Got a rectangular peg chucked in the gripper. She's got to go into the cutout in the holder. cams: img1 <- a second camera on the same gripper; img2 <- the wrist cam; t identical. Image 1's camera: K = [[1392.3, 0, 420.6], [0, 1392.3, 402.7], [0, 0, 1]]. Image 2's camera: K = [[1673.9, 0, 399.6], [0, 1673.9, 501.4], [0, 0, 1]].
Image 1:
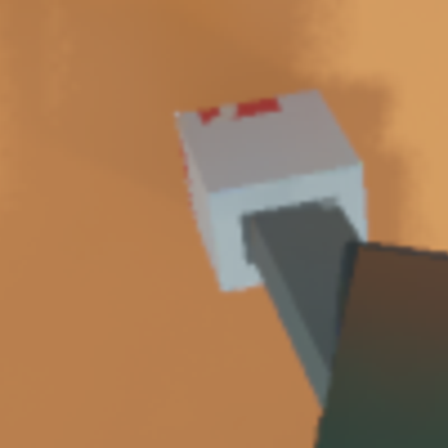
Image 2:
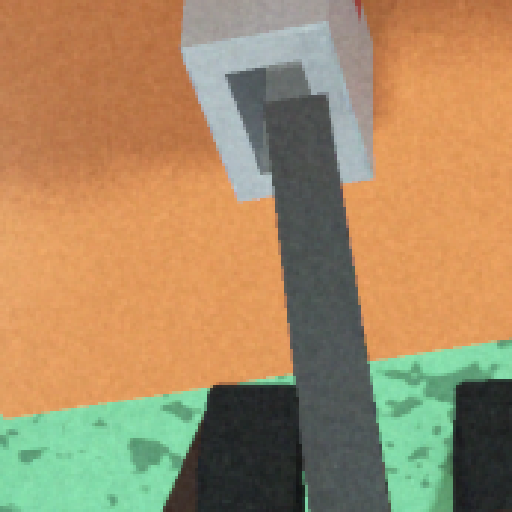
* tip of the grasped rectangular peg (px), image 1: [296, 233]
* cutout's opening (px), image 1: [292, 230]
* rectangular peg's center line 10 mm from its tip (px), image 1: [315, 267]
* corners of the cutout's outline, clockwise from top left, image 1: [239, 214], [338, 195], [342, 246], [246, 265]
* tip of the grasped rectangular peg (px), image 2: [304, 144]
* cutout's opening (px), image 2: [280, 119]
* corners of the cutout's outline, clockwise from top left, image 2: [224, 74], [300, 59], [332, 161], [261, 174]
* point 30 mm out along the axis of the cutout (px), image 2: [269, 342]
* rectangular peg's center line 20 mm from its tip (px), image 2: [322, 286]
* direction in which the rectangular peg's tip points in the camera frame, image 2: [-0.12, -0.76, 0.64]
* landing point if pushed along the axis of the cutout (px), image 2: [305, 111]
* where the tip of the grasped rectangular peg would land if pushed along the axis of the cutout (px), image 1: [287, 213]

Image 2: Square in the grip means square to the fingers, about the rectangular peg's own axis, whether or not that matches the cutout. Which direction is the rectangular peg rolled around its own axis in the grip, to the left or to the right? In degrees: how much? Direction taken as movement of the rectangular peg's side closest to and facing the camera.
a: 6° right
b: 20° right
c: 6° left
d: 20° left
c

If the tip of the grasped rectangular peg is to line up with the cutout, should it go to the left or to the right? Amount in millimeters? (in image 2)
2 mm left

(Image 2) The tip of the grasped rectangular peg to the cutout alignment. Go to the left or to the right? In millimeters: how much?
2 mm left

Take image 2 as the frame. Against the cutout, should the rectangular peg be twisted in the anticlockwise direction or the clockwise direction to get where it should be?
anticlockwise

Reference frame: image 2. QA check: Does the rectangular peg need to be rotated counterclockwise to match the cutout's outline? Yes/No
Yes

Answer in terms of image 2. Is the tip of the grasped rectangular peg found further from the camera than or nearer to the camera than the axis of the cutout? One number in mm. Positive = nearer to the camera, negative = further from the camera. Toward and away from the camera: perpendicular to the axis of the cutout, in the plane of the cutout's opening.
1

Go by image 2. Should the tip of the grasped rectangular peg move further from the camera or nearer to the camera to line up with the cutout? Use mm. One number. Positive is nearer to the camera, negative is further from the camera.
-1

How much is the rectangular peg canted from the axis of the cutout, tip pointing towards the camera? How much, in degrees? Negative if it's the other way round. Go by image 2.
-2

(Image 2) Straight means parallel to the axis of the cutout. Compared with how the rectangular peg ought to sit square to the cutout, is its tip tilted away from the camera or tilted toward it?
Away from the camera

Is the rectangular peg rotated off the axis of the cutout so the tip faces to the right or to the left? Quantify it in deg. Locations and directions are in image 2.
6° left

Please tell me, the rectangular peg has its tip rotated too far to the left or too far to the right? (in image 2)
Too far to the left.
